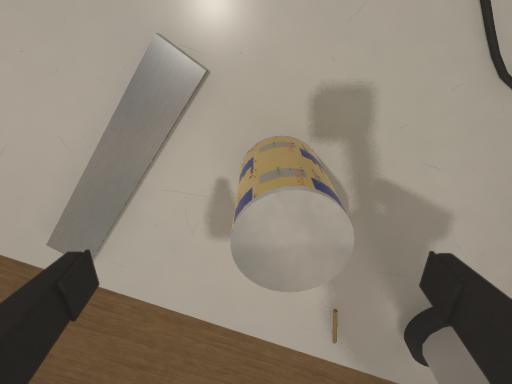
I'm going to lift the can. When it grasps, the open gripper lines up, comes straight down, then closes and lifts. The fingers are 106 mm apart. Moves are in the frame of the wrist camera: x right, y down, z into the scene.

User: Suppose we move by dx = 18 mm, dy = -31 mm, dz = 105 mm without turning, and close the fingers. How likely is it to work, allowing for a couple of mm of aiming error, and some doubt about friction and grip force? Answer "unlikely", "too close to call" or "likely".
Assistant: too close to call

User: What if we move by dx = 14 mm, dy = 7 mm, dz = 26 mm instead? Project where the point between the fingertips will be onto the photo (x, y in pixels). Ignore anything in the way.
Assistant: (291, 268)

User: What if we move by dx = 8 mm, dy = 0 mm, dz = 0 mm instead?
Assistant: (282, 267)
